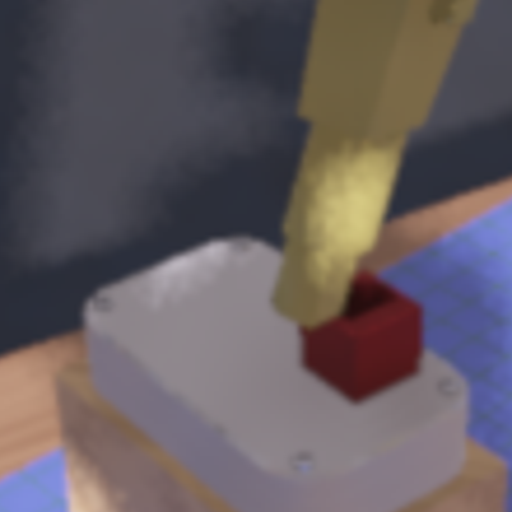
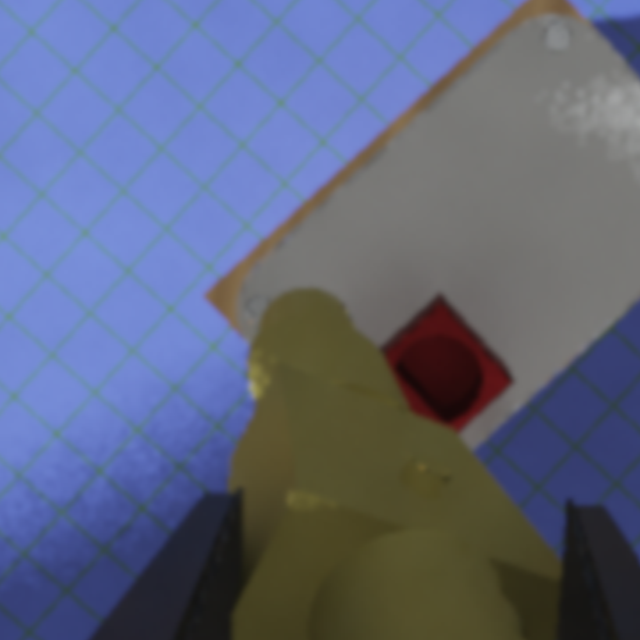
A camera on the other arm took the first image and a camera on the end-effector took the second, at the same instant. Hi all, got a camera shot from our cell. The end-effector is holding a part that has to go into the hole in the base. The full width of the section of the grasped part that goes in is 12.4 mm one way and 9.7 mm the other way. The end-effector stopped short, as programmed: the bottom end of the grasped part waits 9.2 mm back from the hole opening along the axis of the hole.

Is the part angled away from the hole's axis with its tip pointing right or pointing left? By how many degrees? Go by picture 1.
Left, 15°

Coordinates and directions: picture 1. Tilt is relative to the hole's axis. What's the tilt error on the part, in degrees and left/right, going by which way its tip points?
15° left

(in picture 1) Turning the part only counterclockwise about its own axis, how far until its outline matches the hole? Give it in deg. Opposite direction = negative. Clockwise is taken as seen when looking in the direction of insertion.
-21

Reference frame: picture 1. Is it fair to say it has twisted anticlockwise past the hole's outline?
Yes

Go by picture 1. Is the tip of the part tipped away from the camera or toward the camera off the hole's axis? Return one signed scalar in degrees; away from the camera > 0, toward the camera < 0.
-12

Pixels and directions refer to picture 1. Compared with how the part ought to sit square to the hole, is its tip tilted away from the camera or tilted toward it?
Toward it

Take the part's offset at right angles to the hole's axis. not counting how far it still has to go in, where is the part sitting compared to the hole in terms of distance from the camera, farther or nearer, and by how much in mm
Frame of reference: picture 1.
nearer, 17.3 mm
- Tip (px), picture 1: (306, 312)
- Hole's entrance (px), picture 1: (361, 300)
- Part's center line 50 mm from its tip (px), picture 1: (392, 17)
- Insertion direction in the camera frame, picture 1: [0.01, 0.84, 0.54]
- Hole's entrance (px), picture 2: (438, 379)
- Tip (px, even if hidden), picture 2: (304, 329)
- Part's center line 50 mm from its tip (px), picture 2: (373, 522)
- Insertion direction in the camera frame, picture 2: [-0.04, -0.06, 1.00]
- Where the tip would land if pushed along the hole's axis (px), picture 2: (310, 321)
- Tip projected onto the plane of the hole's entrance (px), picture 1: (307, 359)

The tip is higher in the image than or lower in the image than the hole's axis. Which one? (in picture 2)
Higher

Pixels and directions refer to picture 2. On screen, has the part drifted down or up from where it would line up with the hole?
Up
